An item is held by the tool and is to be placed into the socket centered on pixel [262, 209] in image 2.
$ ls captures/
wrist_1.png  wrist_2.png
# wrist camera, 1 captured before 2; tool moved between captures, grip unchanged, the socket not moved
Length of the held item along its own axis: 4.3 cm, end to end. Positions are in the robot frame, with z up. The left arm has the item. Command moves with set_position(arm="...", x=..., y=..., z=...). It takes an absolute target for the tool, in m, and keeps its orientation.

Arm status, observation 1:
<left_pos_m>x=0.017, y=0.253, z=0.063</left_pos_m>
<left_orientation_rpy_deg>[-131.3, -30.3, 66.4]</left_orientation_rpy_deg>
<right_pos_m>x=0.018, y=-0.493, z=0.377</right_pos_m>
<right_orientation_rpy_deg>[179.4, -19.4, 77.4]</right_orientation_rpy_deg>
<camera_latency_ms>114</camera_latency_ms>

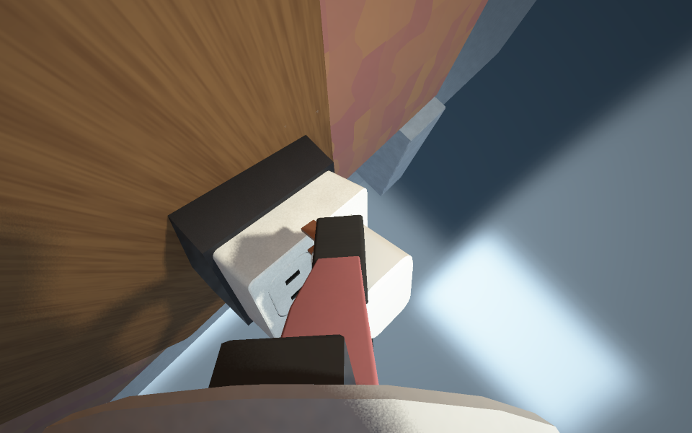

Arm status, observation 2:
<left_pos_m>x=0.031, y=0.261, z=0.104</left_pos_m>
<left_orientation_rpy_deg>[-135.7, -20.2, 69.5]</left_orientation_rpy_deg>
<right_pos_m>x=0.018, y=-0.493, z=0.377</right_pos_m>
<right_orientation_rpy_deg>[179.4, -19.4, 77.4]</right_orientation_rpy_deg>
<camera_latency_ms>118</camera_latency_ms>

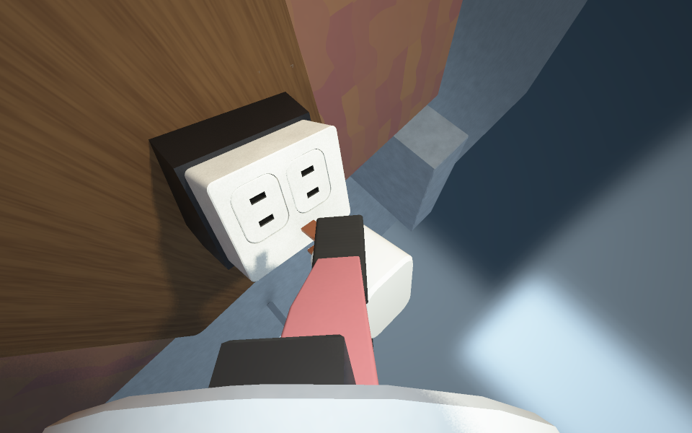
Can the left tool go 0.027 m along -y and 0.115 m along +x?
set_position(arm="left", x=0.146, y=0.234, z=0.104)
